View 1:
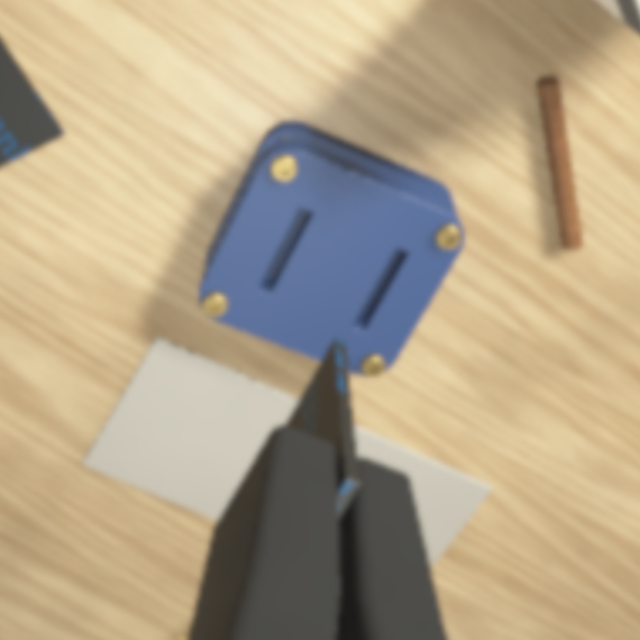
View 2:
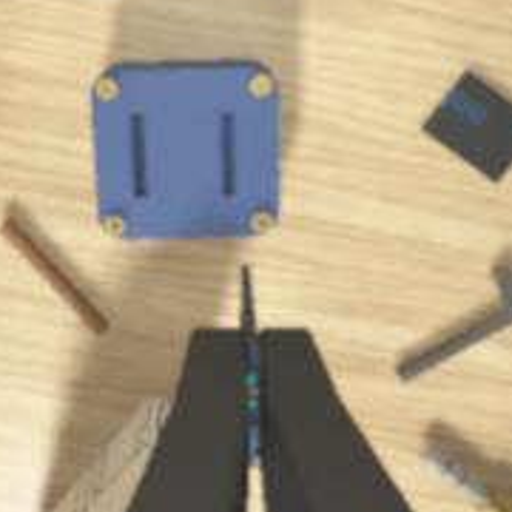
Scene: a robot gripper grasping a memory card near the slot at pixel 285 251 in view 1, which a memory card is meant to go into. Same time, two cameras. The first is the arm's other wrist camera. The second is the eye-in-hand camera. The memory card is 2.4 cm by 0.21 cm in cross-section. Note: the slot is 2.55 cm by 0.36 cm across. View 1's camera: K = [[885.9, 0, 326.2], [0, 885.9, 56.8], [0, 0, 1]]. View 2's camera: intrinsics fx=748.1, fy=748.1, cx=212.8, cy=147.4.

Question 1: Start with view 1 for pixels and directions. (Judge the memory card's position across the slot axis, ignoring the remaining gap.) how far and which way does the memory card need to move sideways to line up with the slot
5.3 mm left
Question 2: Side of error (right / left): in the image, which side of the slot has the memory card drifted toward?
Right
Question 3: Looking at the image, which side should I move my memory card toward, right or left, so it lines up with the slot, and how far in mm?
Left, 5.3 mm
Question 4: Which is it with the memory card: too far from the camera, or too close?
Too close to the camera, 16.5 mm.
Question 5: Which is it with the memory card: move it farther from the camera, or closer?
Move it farther from the camera, 16.5 mm.
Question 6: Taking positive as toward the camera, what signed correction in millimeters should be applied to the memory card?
-16.5 mm
